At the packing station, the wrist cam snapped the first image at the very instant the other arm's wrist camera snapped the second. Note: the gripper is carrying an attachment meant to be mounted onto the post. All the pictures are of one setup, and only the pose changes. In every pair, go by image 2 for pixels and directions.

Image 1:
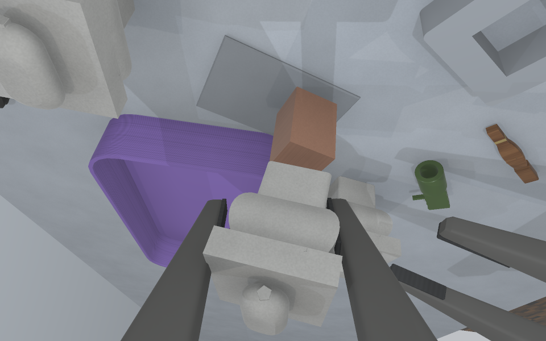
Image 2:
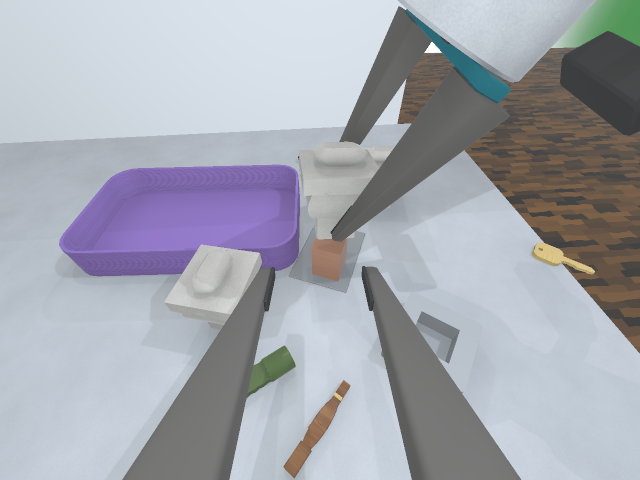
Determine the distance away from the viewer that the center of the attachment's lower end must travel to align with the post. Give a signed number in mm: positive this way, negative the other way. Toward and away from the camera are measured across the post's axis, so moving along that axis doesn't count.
-1

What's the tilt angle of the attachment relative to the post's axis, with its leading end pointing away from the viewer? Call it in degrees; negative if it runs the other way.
-8

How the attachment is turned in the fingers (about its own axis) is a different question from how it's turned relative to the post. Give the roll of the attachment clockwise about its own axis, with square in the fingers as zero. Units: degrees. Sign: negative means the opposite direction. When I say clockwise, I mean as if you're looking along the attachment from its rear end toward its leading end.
1
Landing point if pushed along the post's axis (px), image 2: [332, 240]

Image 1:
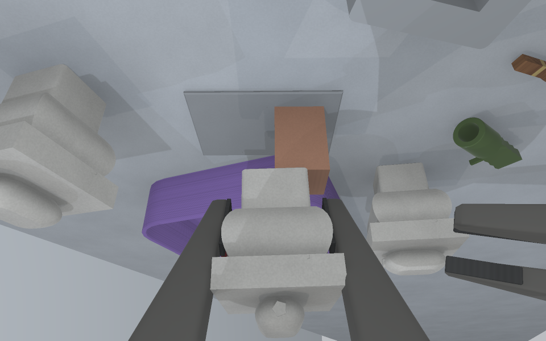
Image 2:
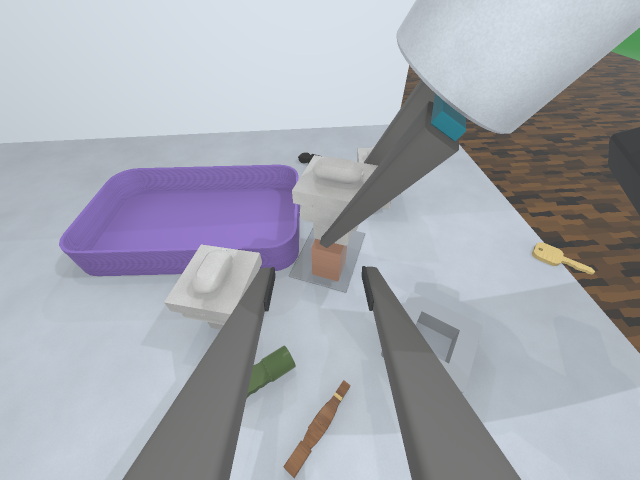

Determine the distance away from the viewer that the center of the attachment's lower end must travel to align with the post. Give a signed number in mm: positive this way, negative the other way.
-12

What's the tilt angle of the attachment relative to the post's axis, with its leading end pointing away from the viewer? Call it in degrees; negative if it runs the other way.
1

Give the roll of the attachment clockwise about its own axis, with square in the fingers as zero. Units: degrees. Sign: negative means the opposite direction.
0
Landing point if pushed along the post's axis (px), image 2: [335, 230]

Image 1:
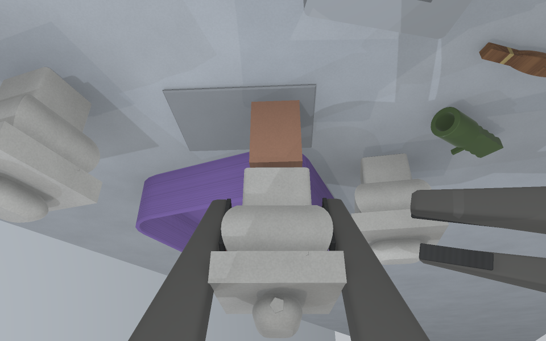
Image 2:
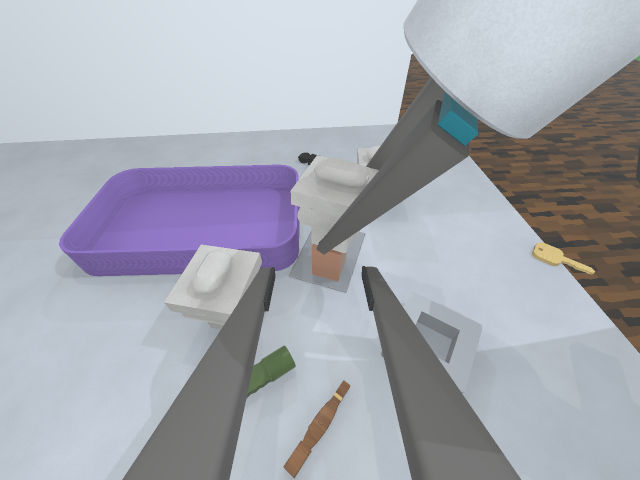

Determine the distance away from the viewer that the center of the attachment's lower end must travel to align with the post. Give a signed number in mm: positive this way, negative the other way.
1

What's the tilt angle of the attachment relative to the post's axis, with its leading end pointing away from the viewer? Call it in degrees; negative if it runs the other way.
1

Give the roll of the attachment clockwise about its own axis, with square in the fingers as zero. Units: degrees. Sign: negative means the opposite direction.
0
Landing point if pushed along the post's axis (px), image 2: [333, 241]

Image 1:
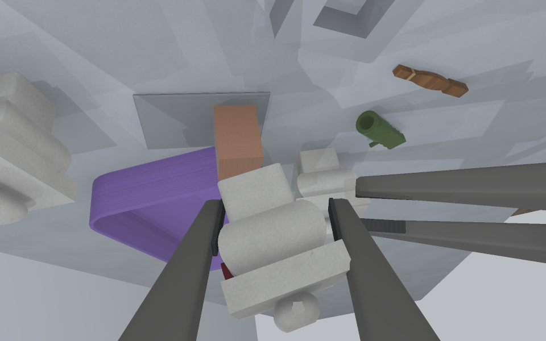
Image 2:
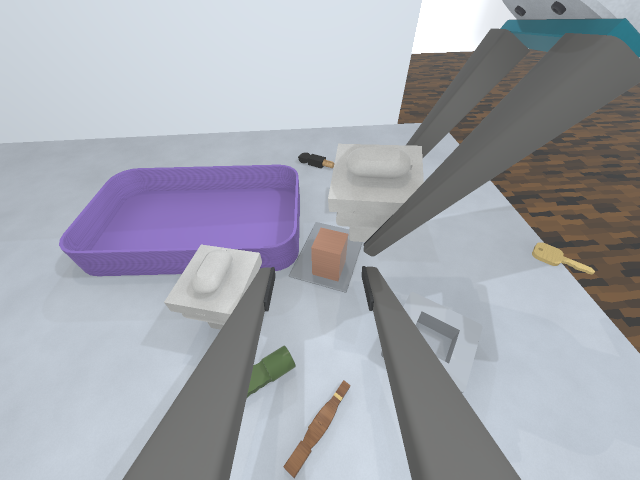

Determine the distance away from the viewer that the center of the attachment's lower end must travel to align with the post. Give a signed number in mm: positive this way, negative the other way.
5

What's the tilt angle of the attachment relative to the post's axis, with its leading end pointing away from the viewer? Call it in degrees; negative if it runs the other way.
10

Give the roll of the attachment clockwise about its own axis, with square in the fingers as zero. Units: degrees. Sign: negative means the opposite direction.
1
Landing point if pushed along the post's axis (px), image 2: [366, 249]

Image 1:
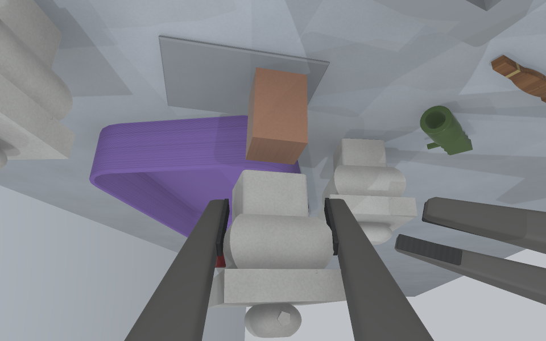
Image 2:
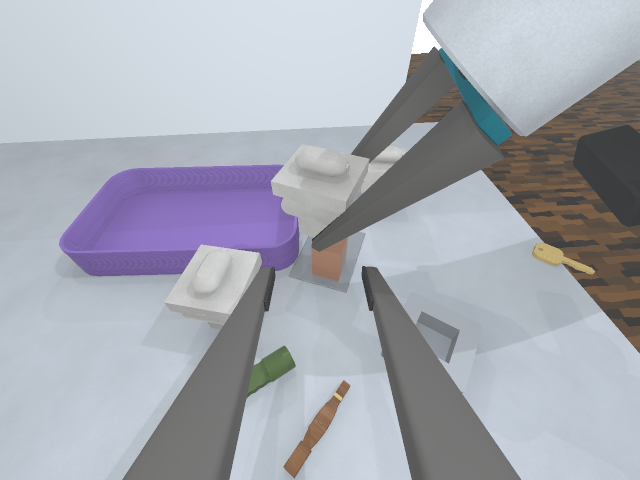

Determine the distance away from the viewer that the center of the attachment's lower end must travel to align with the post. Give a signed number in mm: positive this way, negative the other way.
-4

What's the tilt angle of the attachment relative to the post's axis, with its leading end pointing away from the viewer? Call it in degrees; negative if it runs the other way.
3

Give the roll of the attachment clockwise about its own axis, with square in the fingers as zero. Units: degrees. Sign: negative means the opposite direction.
17
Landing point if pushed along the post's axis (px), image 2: [322, 236]

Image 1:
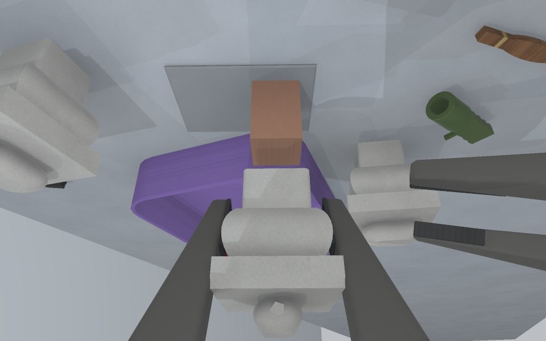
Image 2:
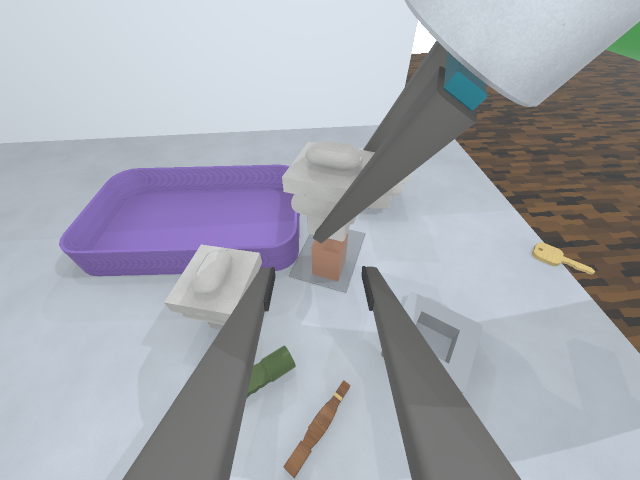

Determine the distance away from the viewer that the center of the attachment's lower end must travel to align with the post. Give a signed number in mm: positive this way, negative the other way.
0

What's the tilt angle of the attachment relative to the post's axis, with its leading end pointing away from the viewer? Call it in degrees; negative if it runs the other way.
0

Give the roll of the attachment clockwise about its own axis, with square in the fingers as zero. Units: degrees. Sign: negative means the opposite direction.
0
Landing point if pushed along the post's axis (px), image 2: [330, 240]
